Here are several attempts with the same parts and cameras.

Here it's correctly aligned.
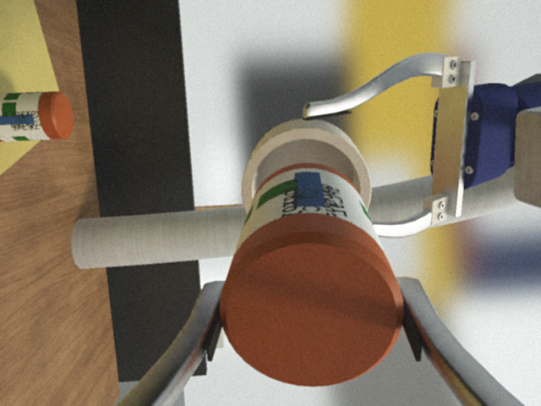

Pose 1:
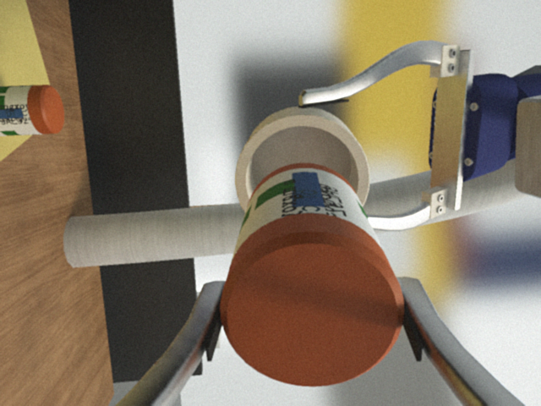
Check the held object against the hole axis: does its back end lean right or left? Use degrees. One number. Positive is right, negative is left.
0.7

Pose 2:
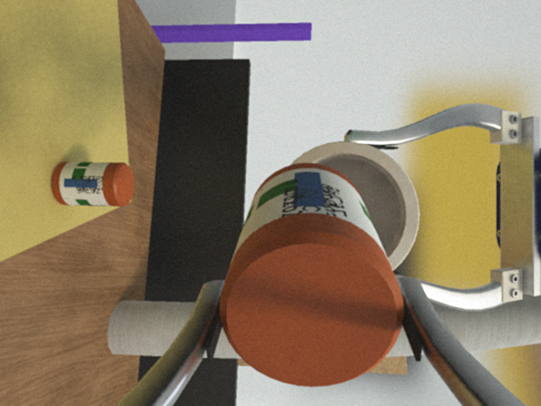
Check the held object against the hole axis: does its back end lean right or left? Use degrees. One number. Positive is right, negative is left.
8.4

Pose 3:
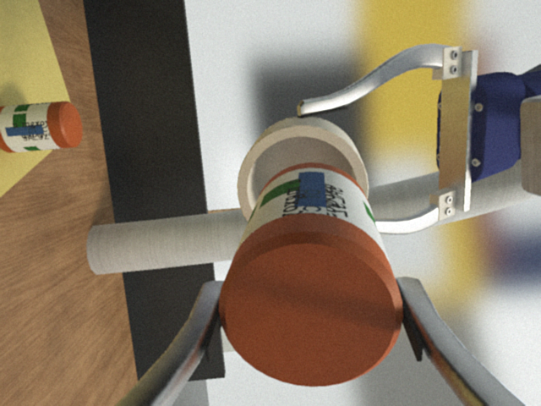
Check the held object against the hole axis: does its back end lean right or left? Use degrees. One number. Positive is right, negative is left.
-0.4
